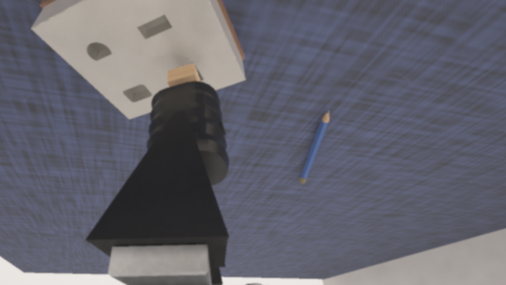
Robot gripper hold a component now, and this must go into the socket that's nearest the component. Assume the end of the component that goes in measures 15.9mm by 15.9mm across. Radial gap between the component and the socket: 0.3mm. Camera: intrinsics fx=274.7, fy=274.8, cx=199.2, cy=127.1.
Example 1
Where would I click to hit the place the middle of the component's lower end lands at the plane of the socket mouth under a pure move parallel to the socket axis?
(185,67)

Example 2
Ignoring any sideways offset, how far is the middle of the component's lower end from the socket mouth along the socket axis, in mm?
9 mm

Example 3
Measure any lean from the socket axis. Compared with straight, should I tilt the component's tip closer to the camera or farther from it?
Closer to the camera.

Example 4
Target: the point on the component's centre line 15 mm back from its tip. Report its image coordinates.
(185,92)

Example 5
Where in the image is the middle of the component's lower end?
(185,77)

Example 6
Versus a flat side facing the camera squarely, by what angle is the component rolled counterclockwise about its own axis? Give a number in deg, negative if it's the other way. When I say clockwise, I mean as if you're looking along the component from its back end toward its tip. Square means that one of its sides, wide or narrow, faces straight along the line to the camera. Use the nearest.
17.6

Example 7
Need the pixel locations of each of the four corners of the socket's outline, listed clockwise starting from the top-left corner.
(169,70), (192,61), (204,79), (181,87)

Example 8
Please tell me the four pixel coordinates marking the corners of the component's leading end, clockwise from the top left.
(168,70), (193,63), (201,83), (177,89)

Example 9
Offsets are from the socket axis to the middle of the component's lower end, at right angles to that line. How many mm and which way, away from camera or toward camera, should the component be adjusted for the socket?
7 mm away from the camera.

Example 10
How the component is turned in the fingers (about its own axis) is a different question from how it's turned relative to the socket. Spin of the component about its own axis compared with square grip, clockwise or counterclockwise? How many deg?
13.5 degrees counterclockwise

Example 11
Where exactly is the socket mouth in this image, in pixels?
(186,75)

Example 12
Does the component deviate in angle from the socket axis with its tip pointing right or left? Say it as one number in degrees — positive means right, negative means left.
-1.7

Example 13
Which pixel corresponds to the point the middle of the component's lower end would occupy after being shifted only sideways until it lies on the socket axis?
(186,85)

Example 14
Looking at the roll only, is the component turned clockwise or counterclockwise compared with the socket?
clockwise

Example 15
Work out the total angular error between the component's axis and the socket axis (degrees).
7.3
